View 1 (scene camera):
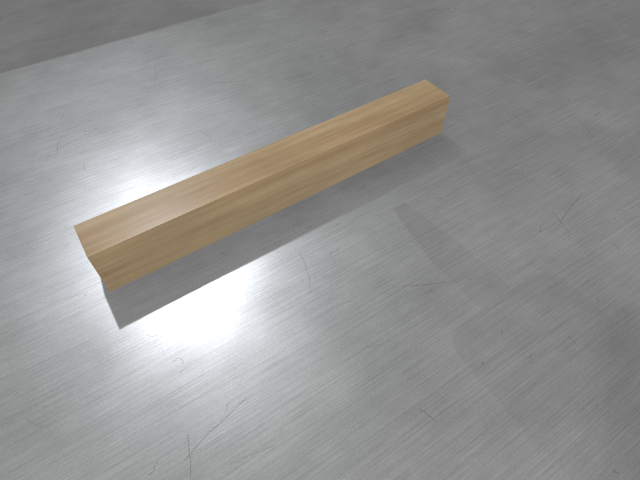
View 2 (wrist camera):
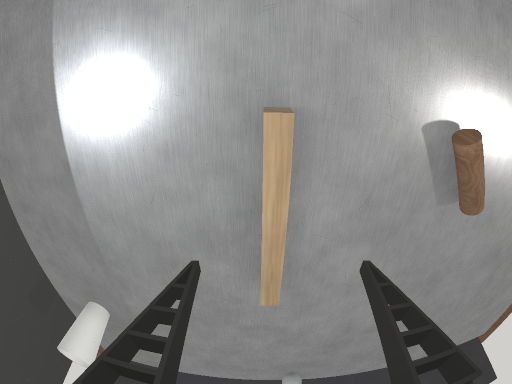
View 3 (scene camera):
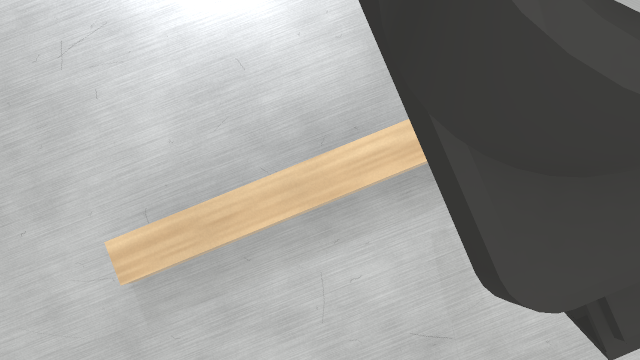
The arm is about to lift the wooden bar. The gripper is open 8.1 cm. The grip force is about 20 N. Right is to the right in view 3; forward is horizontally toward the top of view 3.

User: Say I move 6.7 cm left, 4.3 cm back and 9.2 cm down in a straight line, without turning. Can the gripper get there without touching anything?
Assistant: Yes.
